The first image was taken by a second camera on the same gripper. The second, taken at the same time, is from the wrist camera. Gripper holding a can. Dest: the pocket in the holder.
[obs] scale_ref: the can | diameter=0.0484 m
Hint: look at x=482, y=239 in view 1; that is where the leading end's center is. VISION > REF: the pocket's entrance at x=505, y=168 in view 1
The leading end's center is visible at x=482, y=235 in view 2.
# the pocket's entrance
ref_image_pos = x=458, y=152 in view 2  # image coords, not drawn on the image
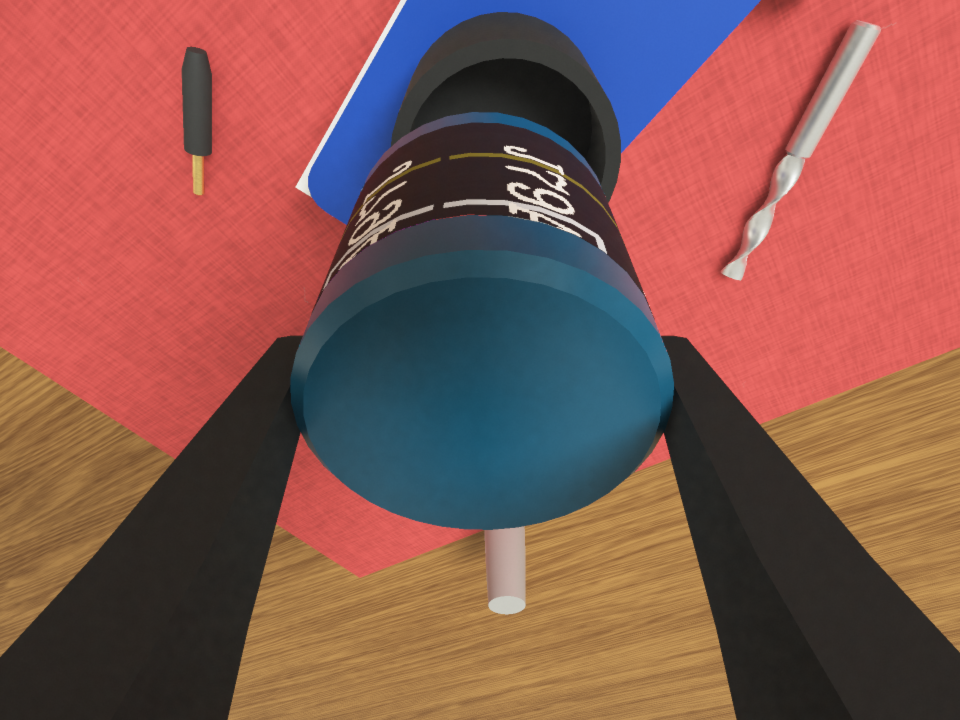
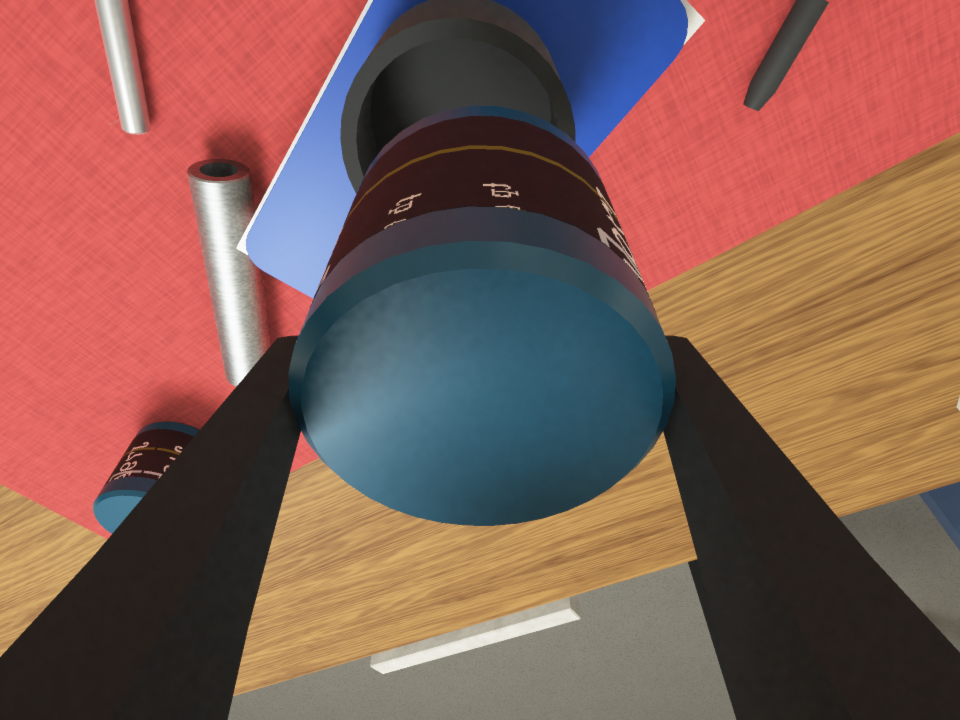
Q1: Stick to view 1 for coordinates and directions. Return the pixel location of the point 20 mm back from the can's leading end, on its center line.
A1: x=482, y=297

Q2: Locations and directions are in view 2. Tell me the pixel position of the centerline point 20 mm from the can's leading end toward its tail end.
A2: x=482, y=291

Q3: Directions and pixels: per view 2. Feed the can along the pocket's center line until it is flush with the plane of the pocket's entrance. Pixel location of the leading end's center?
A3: x=481, y=158

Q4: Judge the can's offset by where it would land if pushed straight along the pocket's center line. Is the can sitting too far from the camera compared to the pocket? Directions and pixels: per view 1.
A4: No

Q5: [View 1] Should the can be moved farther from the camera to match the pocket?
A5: Yes

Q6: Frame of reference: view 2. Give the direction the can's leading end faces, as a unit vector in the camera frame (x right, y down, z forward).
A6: [0.00, -0.64, 0.77]

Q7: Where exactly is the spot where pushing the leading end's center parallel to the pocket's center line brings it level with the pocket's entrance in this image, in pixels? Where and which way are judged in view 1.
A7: x=482, y=162

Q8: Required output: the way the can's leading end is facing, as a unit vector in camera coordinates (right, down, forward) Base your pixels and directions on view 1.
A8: [0.00, -0.64, 0.77]
